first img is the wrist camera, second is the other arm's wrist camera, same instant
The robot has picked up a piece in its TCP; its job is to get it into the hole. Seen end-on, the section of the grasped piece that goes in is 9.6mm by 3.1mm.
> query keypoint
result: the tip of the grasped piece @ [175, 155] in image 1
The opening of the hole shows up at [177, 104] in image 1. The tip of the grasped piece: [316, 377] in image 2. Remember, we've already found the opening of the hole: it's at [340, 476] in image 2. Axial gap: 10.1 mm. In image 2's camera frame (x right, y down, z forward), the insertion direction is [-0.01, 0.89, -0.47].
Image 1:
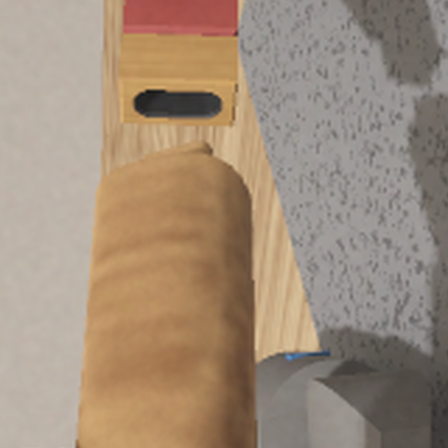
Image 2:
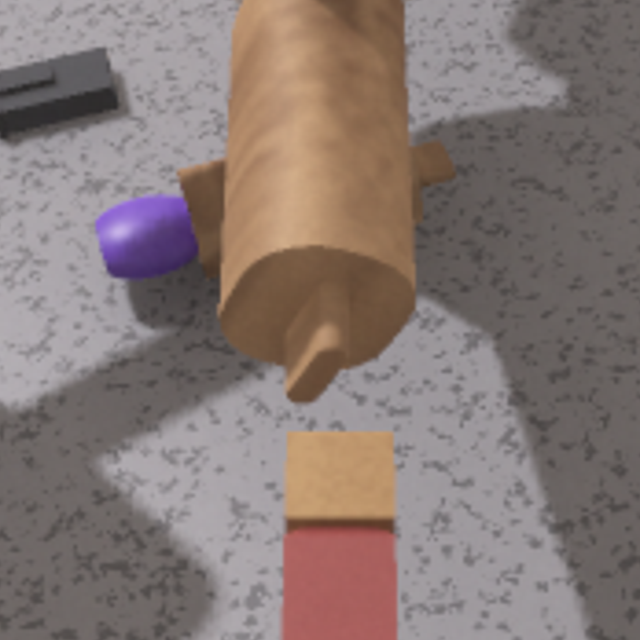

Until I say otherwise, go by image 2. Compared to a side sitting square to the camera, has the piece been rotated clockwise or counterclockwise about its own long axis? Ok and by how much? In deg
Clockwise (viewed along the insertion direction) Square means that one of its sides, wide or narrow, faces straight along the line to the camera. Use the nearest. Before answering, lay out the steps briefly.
Across its tip, its midline runs from [301, 373] to [331, 381]
Square to the camera, that would run from [300, 377] to [333, 377]
So it's rolled about 24° counterclockwise
Answer: counterclockwise, 24°
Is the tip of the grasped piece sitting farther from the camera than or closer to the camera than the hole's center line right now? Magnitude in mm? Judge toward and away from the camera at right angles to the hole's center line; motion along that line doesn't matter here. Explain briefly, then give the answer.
Image 2: tip at [316, 377], hole at [340, 476]
Image 1: tip at [175, 155], hole at [177, 104]
Let g be the gap along the axis, d the offset away from image 2's camera, and s the offset to the right in image 2
s ≈ -2.1 mm
In image 2 it looks 8.7 mm out along the axis: 0.86 g - 0.51 d - 0.01 s = 8.7
In image 1 it looks -0.1 mm across the axis (right is positive): 1.0 d + 0.01 s = -0.1
Solving: g = 10.0 mm, d = -0.1 mm
Answer: closer, 0.1 mm
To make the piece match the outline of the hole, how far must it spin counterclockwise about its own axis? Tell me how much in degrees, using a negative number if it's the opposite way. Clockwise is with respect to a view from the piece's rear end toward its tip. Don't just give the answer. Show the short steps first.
Across its tip, its midline runs from [301, 373] to [331, 381]
Matched to the hole, that would run from [300, 377] to [333, 377]
So it's rolled about 25° counterclockwise
Answer: -25
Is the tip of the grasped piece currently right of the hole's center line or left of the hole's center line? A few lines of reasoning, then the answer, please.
Tip at [316, 377], hole at [340, 476]
Gap along the axis ≈ 10.1 mm
Pushed straight in, it lands at [315, 475]
Its miss has a component of 24.6 px left
Scale that way ≈ 11.87 px/mm
Offset = 24.6 / 11.87 = 2.1 mm
Answer: left
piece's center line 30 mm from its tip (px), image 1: [169, 371]
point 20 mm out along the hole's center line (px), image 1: [173, 231]
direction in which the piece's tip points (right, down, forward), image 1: [0.03, -0.86, 0.51]
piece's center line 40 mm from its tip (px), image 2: [317, 54]
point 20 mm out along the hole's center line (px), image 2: [340, 288]
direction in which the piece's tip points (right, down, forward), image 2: [0.00, 0.88, -0.47]
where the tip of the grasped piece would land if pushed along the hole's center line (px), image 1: [177, 93]
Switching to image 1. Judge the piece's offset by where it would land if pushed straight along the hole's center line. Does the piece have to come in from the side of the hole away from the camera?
No
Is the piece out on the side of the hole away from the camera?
No
